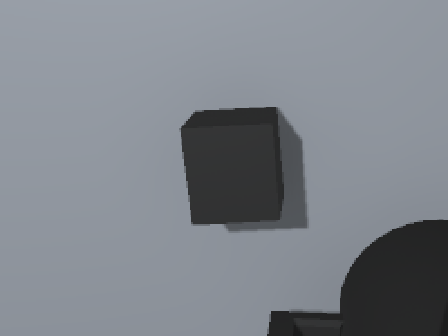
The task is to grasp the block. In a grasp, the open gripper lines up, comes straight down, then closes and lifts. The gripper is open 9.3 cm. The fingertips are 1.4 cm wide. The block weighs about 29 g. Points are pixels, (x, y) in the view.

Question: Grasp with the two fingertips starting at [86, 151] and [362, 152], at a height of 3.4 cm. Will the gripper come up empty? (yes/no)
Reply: yes
